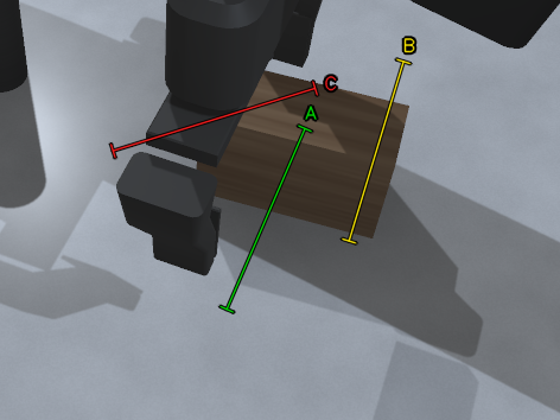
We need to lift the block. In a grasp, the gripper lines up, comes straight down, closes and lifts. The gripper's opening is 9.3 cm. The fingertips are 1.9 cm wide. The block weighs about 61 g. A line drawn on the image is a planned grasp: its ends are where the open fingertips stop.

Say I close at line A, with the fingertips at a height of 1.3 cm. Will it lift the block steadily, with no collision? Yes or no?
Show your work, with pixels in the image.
Open fingertips: (226, 309) and (304, 128)
Way in: clear.
The fingers overlap it by 3.2 cm from their tips.
Width at the pads: 3.0 cm
Once gripped, the pads press on it head-on.
Weight: about 61 g
Center of mass: (298, 149), 0.3 cm horizontally from the middle of where it's gripped
The pads can hold that.
Answer: Yes
